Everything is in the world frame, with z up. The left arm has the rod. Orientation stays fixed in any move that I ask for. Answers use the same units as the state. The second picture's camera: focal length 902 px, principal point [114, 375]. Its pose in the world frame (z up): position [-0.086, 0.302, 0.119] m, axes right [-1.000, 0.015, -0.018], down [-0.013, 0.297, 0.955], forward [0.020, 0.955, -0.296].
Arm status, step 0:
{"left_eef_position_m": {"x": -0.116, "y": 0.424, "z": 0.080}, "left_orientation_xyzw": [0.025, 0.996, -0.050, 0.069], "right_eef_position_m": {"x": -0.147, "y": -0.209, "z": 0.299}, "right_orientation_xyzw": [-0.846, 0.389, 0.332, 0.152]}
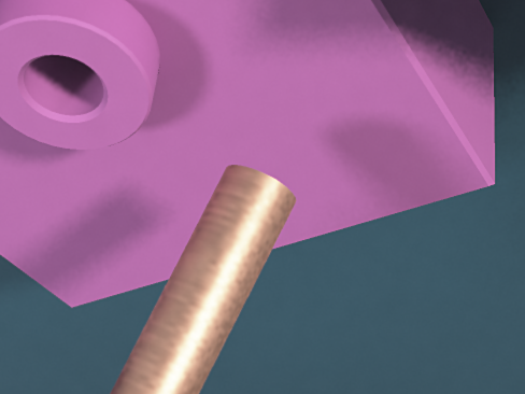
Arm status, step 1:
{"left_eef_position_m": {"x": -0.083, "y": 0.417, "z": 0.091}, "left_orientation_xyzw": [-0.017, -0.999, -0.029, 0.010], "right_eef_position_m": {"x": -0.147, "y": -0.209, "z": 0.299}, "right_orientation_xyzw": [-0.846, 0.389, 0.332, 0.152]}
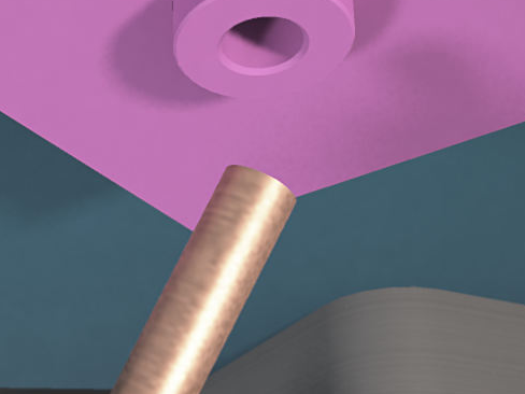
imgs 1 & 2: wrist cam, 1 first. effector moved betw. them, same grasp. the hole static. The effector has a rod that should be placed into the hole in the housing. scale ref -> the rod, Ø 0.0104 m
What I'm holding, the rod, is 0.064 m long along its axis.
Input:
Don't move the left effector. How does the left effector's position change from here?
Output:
{"x": 0.000, "y": 0.000, "z": 0.000}
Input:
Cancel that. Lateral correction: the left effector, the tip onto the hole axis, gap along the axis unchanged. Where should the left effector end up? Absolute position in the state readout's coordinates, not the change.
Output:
{"x": -0.083, "y": 0.413, "z": 0.091}
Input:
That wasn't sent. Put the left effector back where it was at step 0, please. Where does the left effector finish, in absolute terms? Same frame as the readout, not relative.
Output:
{"x": -0.116, "y": 0.424, "z": 0.080}
